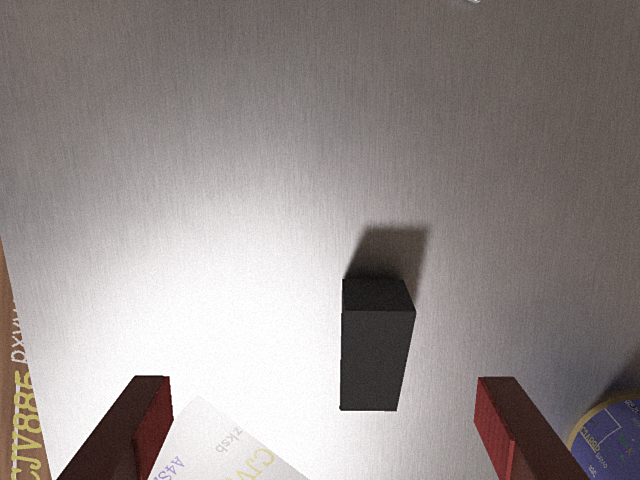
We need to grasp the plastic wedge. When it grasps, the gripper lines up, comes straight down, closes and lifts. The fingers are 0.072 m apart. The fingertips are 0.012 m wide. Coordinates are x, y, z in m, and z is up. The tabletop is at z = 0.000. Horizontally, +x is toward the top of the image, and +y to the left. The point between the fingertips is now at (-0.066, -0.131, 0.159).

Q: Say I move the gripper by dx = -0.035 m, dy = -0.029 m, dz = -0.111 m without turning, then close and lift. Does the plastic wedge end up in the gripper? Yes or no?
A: No
